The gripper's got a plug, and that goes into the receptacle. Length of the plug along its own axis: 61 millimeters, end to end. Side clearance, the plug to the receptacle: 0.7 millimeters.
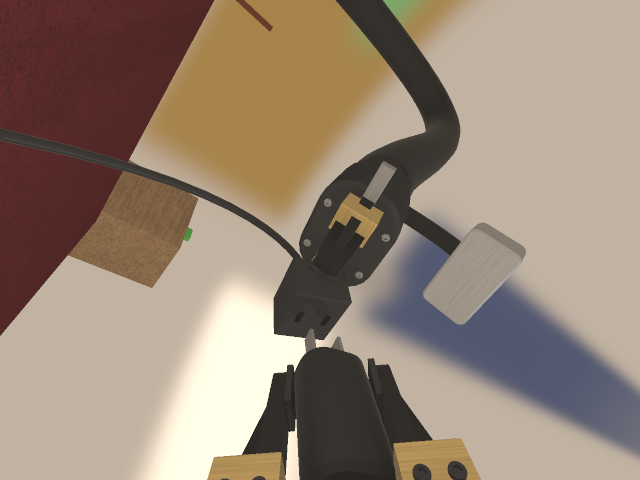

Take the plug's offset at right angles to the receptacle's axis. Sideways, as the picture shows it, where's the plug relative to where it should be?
Too far right
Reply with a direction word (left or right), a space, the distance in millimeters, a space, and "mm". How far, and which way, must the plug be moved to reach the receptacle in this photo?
left 3.2 mm
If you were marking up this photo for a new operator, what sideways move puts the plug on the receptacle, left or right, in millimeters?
Left, 3.2 mm
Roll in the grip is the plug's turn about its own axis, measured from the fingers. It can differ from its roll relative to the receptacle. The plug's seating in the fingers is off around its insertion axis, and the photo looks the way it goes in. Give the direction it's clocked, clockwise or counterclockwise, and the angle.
clockwise, 28°
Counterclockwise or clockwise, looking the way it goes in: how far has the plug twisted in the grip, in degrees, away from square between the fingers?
clockwise, 28 degrees
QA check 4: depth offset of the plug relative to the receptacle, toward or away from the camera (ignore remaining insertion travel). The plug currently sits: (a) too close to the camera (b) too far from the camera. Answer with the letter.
b
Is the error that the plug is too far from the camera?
Yes
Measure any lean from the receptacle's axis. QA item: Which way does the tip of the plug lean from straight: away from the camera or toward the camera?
The tip leans 20° away from the camera.
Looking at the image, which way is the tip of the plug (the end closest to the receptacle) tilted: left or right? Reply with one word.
left
